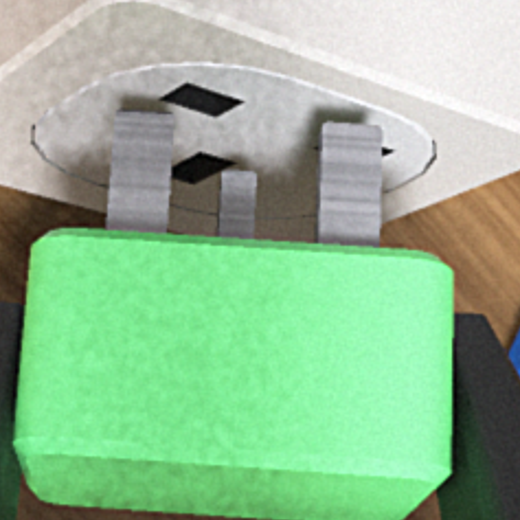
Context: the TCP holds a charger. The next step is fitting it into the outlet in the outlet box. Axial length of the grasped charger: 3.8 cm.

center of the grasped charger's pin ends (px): [241, 157]
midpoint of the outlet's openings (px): [232, 150]
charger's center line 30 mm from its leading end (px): [227, 415]
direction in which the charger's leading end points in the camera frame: [0.07, -0.96, 0.28]
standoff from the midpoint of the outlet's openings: 5 mm
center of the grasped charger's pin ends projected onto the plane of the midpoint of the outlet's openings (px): [243, 117]
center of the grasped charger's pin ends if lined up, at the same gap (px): [230, 188]
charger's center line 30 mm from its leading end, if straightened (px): [231, 415]
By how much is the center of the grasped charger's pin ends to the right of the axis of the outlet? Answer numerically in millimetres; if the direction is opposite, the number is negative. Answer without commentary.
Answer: 1
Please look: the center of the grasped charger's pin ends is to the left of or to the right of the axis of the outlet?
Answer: right
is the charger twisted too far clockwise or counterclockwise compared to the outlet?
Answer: counterclockwise
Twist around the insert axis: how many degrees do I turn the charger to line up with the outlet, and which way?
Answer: 32°, clockwise
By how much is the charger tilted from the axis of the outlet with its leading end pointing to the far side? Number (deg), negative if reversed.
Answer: 0
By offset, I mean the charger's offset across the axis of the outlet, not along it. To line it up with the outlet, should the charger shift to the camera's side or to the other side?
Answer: the other side
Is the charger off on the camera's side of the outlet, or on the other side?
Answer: the camera's side
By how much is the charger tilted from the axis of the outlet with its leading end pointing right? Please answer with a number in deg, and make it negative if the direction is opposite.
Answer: 1
